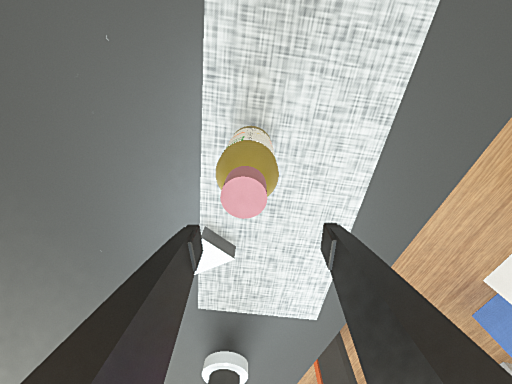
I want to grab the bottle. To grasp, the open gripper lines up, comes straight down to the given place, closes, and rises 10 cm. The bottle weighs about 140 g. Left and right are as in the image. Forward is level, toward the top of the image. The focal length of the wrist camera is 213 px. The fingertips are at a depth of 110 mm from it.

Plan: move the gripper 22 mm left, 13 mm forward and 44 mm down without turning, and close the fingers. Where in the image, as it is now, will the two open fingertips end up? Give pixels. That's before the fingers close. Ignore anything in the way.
(183, 182) and (274, 180)

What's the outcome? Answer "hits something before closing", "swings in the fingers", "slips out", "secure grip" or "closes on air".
secure grip

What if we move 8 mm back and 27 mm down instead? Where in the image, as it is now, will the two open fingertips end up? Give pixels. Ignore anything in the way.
(213, 221) and (308, 220)

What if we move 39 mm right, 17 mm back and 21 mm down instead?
(273, 240) and (370, 238)

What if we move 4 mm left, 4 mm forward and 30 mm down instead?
(206, 203) and (302, 201)
